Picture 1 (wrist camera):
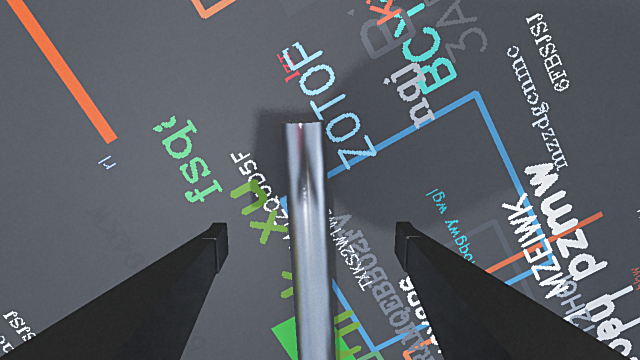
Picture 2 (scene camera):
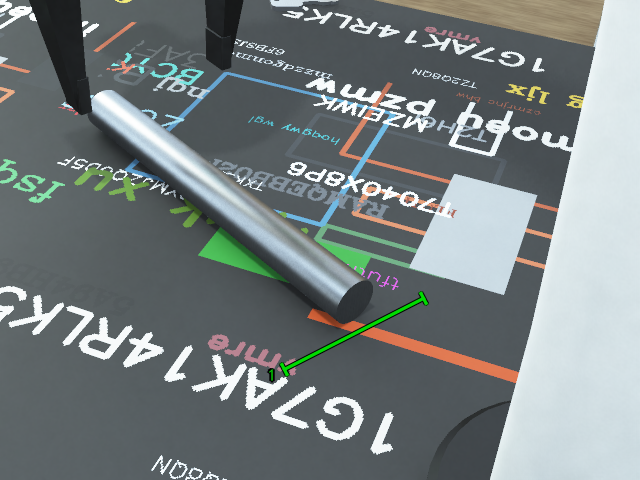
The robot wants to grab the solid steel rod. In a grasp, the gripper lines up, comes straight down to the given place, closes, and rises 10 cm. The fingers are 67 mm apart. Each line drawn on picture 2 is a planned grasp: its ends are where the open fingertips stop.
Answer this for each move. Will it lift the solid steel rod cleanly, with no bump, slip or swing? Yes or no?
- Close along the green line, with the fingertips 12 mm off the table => No
